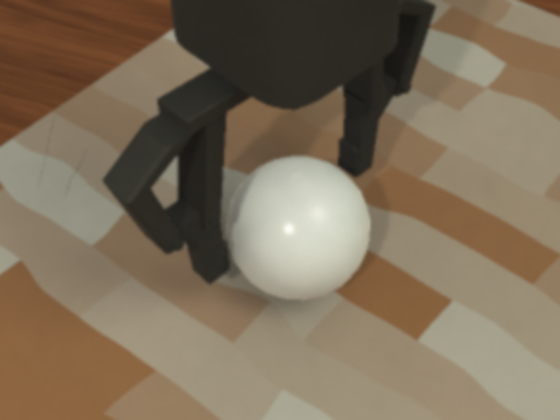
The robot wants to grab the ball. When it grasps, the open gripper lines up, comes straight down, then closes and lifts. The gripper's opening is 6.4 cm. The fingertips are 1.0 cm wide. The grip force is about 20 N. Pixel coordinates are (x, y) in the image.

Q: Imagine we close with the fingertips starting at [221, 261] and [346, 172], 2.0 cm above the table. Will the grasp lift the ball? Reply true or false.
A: true
